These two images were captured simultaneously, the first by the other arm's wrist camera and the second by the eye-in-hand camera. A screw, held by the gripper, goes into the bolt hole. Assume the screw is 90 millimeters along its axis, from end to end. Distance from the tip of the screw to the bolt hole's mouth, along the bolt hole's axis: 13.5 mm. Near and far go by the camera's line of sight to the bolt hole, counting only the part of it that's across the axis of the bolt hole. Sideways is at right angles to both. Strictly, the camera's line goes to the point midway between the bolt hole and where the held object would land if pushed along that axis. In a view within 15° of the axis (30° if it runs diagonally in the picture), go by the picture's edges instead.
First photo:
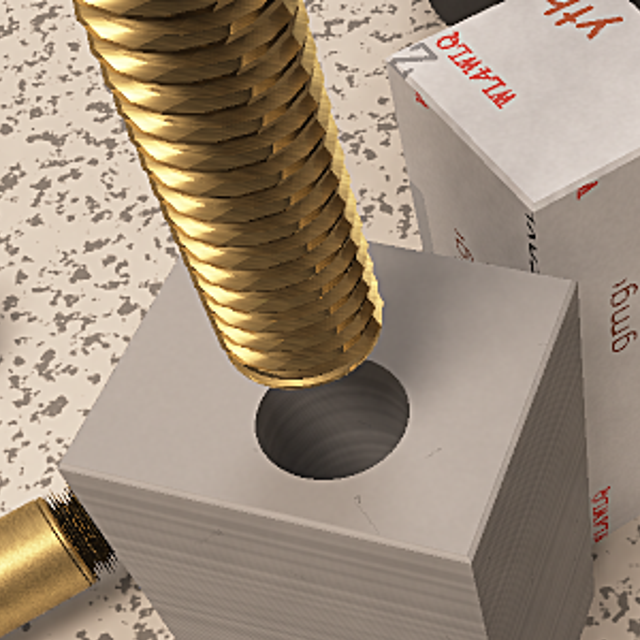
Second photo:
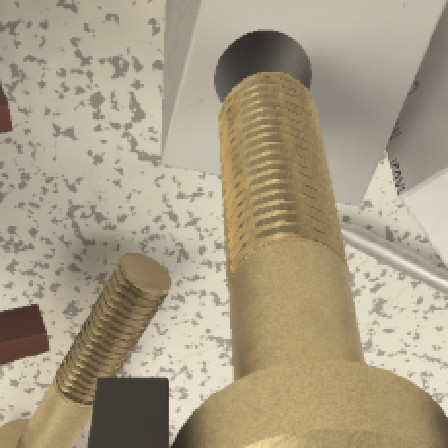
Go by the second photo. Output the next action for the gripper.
It's lined up and straight, so slide it straight in.
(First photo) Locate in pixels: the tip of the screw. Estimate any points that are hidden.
(303, 329)
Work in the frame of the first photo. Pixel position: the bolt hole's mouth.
(332, 416)
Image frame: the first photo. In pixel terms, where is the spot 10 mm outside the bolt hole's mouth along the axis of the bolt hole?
(311, 353)
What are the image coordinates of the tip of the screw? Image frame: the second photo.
(267, 117)
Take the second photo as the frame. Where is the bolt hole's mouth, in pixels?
(262, 78)
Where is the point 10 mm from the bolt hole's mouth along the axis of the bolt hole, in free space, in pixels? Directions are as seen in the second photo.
(266, 106)
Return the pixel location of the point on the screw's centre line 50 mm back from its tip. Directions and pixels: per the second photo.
(290, 307)
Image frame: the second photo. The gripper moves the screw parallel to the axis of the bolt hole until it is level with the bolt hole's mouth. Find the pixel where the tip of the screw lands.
(262, 79)
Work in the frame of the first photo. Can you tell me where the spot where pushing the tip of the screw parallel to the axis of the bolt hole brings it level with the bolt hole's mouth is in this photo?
(333, 416)
